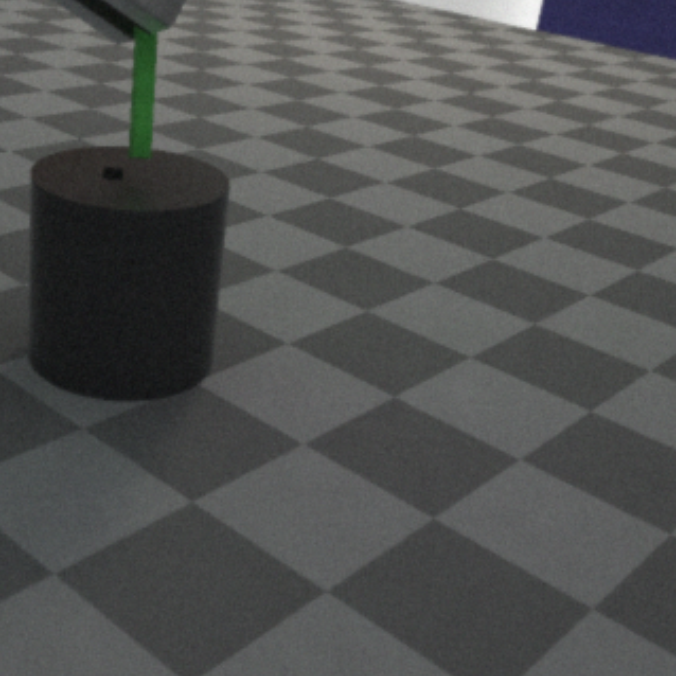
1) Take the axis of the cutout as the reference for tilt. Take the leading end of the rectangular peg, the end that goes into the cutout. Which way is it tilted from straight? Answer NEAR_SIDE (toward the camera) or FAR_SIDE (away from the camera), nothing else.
NEAR_SIDE

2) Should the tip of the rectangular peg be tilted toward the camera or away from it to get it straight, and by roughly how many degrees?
Away from the camera, 19°

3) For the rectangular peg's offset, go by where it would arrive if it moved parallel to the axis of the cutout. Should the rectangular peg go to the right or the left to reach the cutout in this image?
The left
